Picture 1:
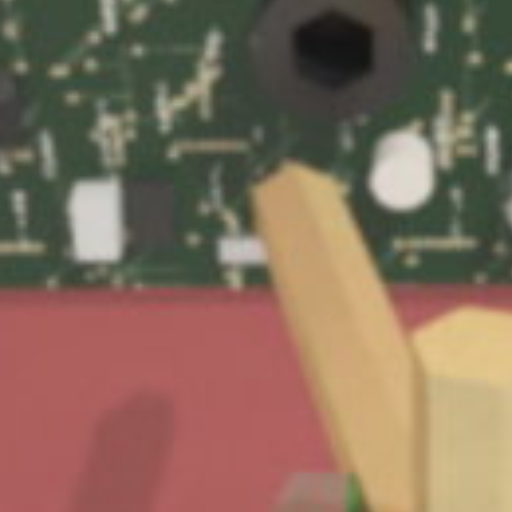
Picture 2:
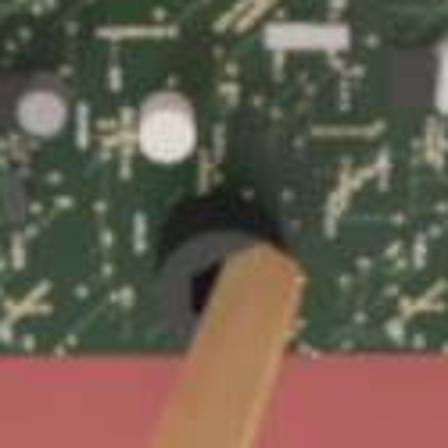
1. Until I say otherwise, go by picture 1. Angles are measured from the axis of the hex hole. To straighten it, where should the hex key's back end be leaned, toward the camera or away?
It should be leaned away from the camera.
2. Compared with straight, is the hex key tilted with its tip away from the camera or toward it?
It's tilted with its tip away from the camera.
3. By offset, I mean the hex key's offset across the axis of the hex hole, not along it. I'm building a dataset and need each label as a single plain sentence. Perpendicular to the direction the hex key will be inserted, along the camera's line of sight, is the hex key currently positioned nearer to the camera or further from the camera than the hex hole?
It is positioned further from the camera.
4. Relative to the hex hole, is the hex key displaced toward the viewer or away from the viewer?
Away from the viewer
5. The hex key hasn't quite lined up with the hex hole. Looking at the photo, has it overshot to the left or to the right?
It has overshot to the left.
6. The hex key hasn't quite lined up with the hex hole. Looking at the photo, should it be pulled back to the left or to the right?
It should be pulled back to the right.
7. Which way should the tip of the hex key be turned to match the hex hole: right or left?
Right
